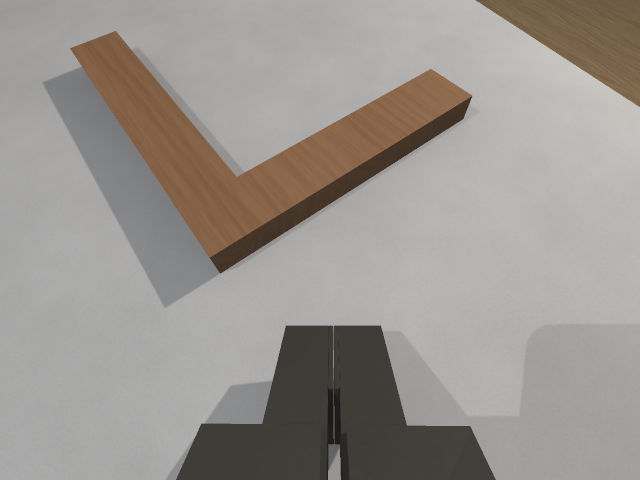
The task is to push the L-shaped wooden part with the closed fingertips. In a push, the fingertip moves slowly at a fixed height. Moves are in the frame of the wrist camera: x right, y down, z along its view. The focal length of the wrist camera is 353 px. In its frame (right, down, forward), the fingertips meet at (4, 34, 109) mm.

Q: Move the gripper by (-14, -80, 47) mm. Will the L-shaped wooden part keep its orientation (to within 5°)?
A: No

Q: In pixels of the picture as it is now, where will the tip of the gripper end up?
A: (298, 136)

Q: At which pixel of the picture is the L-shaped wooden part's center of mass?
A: (236, 135)
